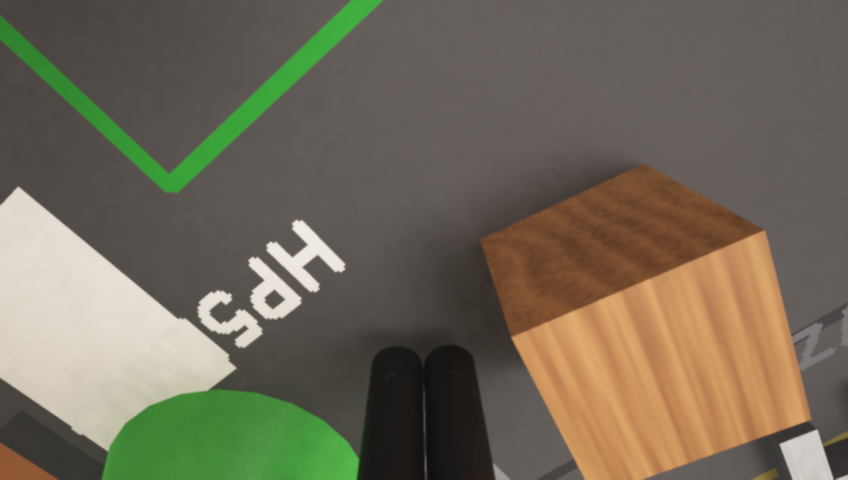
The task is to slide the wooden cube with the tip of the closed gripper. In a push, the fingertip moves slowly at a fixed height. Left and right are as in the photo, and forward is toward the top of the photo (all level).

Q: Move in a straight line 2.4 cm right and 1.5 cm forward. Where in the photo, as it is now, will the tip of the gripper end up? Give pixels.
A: (546, 315)

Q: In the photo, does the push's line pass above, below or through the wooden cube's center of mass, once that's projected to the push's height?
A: Through it

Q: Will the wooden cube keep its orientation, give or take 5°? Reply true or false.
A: true

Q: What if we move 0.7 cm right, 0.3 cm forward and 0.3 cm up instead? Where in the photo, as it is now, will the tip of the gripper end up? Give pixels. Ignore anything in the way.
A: (459, 375)
